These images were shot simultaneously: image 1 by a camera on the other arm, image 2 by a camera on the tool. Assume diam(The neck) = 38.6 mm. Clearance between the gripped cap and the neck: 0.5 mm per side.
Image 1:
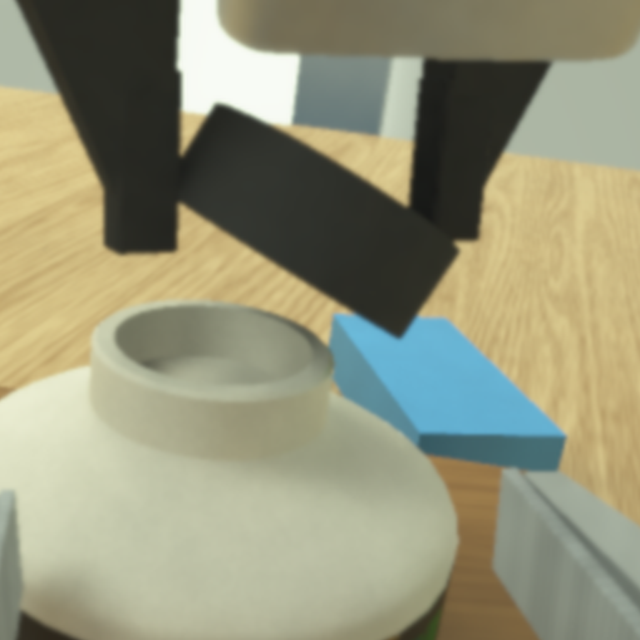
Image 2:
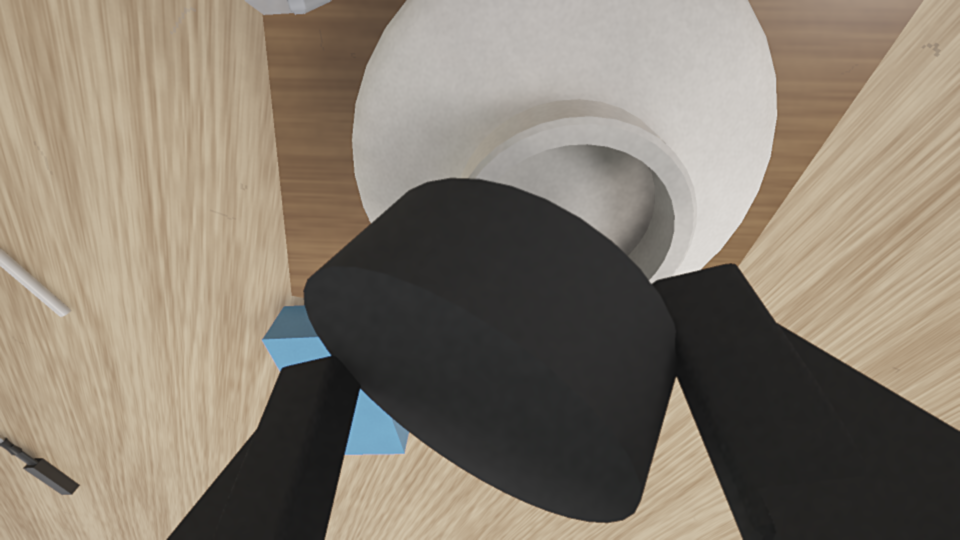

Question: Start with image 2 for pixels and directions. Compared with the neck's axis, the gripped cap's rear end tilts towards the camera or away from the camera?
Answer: Away
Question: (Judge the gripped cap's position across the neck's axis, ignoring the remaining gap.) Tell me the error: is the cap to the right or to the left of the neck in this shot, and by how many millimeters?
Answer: To the left, 10.4 millimeters
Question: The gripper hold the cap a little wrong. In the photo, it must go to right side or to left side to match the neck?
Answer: Right side
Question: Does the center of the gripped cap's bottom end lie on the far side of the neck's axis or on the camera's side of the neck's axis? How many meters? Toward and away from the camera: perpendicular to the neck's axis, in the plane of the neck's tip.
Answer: Far side, 0.0028 m
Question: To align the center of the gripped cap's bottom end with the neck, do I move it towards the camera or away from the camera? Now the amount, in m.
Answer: Towards, 0.0028 m
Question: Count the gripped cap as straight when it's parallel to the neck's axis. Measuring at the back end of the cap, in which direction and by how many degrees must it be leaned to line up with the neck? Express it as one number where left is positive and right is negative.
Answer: -30°
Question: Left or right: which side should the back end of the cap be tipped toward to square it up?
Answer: Right
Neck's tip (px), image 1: [212, 341]
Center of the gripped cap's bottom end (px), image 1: [278, 263]
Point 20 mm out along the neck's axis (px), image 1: [224, 220]
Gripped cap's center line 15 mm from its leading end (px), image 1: [330, 182]
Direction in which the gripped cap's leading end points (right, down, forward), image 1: [-0.53, 0.84, 0.14]
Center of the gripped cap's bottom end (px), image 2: [510, 314]
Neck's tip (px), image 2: [570, 242]
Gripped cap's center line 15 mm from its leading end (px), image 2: [453, 402]
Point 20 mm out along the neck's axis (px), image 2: [593, 331]
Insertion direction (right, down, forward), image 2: [0.04, -0.58, 0.81]
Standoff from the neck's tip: 0.0122 m
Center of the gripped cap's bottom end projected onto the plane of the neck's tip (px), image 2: [508, 265]
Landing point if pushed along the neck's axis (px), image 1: [269, 333]
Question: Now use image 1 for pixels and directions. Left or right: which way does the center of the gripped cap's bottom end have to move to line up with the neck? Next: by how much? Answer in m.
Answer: Left, 0.0090 m
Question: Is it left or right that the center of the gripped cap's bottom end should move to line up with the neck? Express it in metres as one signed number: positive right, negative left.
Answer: -0.0090
